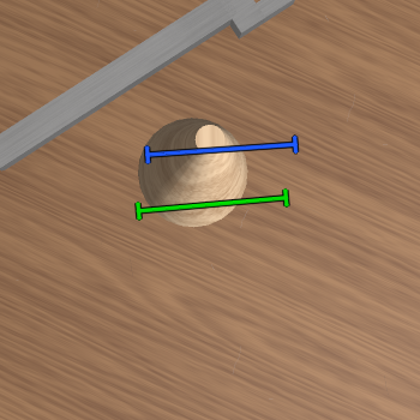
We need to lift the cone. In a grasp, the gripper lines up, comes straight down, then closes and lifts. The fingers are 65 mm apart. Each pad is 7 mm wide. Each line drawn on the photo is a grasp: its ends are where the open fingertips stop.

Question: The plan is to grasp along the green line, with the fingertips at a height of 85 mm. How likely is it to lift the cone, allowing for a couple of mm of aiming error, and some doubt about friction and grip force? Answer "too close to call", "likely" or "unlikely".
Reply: unlikely
